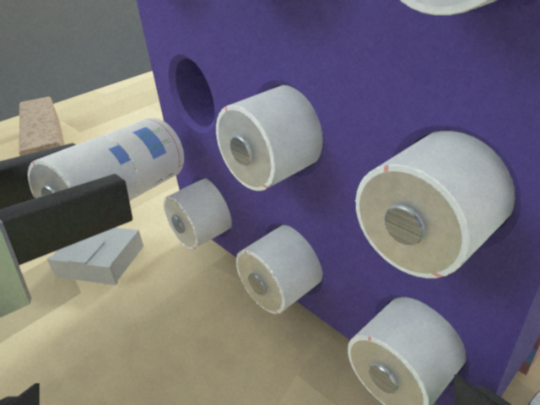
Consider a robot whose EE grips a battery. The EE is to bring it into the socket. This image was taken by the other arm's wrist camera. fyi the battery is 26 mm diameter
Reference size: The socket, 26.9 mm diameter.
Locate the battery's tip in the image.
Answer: [160, 147]
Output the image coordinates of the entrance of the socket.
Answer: [190, 95]
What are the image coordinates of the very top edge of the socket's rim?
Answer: [177, 61]
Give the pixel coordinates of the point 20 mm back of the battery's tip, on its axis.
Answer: [123, 164]
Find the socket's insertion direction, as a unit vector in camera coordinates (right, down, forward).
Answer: [0.73, -0.42, 0.54]
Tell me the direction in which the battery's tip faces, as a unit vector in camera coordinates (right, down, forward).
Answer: [0.51, -0.43, 0.75]
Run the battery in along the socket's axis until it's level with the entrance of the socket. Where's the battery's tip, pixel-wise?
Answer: [185, 137]
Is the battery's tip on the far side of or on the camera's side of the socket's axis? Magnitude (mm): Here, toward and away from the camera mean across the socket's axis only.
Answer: 18.4 mm to the far side
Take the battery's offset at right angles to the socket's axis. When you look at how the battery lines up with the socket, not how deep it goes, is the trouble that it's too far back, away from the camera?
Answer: Yes
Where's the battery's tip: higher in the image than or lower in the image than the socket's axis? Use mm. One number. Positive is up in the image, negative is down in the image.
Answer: -15.2
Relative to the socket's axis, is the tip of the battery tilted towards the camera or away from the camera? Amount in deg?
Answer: 18° away
